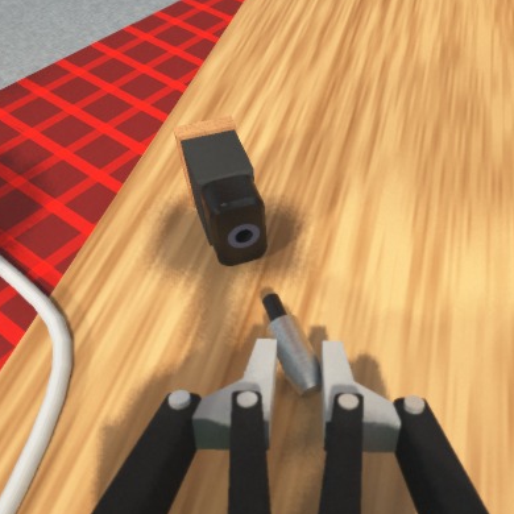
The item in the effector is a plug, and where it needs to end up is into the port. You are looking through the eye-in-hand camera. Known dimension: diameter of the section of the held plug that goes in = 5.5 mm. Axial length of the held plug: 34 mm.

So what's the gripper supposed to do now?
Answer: It's lined up and straight, so slide it straight in.

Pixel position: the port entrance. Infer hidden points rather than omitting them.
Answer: [243, 236]

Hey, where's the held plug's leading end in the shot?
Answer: [269, 297]

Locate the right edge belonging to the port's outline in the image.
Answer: [252, 232]

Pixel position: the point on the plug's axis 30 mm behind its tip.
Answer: [307, 380]

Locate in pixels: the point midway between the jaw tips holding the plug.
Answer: [299, 353]

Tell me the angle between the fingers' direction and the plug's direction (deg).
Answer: 33°

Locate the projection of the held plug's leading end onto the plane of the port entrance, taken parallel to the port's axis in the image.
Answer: [244, 236]

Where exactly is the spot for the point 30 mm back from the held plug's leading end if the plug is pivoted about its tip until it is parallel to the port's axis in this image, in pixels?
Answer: [305, 381]
